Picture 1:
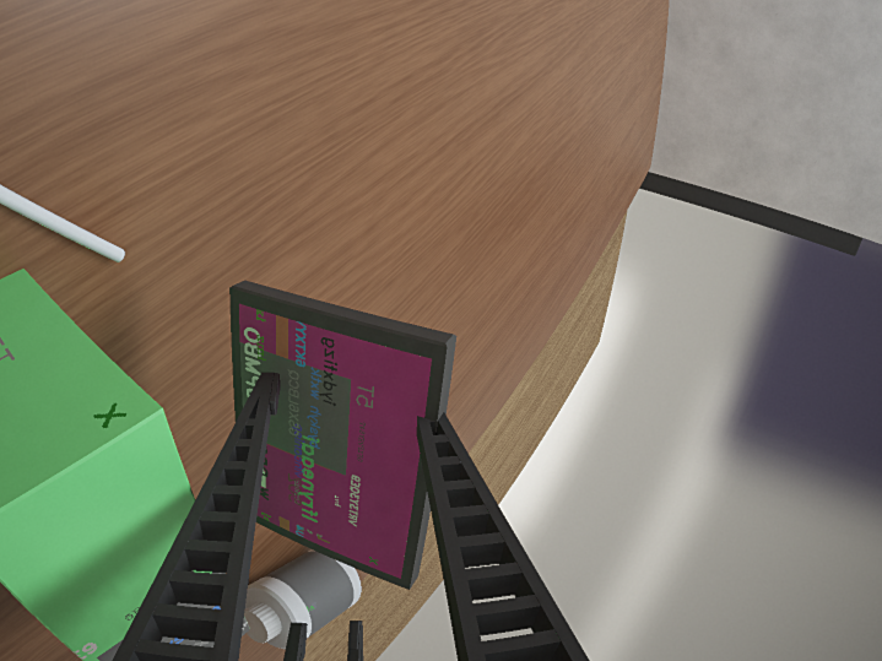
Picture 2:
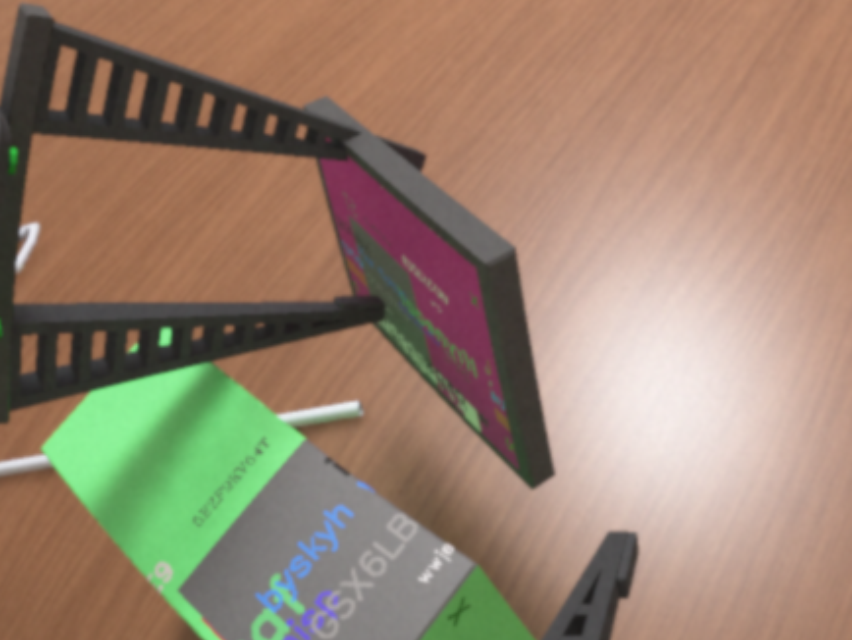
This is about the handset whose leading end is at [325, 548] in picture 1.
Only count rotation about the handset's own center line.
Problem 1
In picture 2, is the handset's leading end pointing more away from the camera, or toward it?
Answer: Toward

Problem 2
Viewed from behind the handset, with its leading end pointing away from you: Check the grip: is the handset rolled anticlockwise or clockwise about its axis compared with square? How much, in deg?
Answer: Clockwise, 31°

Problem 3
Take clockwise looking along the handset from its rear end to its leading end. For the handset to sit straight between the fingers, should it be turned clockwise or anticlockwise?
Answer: Anticlockwise
